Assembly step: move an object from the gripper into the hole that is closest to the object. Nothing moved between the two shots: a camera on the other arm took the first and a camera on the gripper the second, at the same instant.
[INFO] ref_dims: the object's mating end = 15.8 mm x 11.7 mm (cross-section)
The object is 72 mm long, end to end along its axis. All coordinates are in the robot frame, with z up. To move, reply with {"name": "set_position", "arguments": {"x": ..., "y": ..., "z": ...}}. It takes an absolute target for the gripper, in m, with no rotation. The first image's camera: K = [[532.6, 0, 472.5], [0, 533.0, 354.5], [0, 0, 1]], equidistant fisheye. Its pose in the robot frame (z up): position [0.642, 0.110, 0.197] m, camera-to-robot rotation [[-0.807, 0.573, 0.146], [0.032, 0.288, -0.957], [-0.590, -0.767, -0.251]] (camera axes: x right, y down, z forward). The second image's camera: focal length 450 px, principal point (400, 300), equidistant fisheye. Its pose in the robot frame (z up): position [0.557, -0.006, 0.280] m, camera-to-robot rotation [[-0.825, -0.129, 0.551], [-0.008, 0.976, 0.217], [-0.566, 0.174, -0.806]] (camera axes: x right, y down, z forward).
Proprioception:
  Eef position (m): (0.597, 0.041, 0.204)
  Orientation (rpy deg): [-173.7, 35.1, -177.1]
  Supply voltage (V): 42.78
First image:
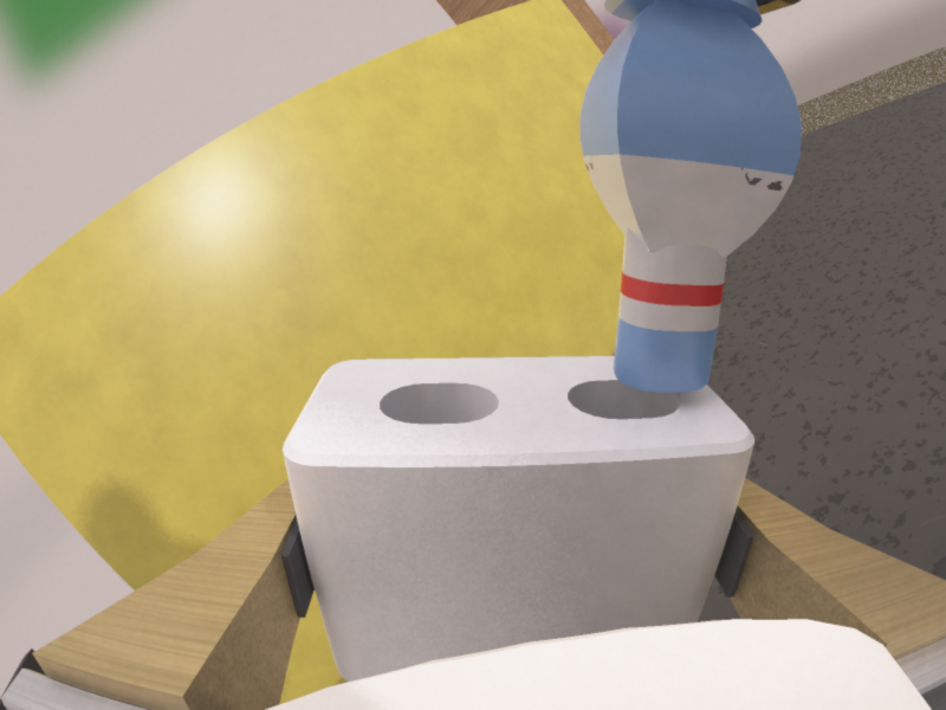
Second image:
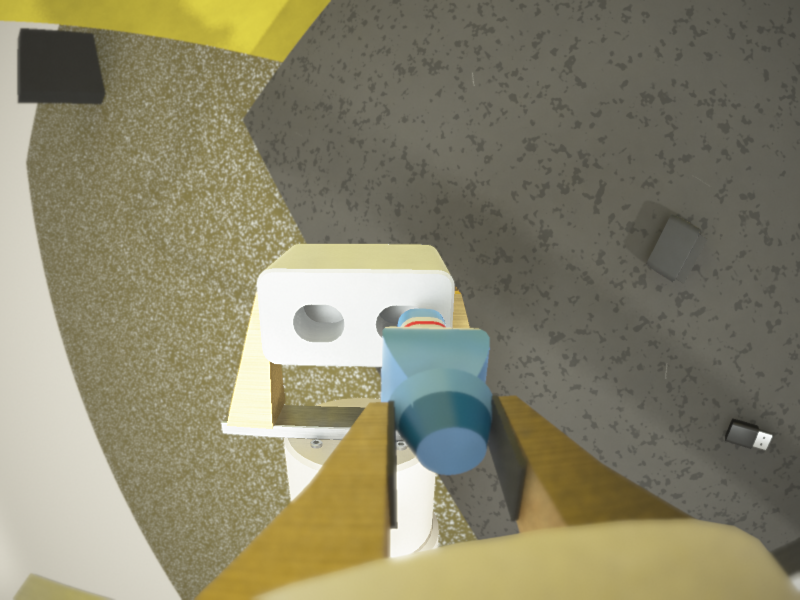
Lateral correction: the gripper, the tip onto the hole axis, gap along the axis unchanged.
{"name": "set_position", "arguments": {"x": 0.602, "y": 0.042, "z": 0.208}}
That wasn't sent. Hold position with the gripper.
{"name": "set_position", "arguments": {"x": 0.597, "y": 0.041, "z": 0.204}}
